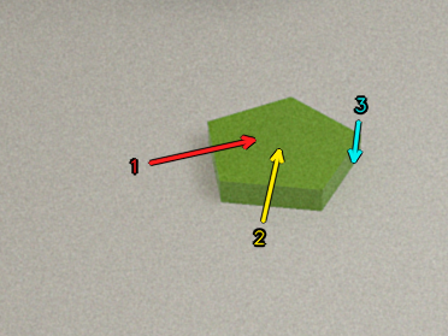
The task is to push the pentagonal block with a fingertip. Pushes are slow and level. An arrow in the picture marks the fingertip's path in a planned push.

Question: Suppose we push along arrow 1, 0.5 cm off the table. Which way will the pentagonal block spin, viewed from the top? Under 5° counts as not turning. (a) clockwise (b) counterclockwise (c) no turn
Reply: a

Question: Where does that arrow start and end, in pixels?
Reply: From (150, 162) to (253, 140)
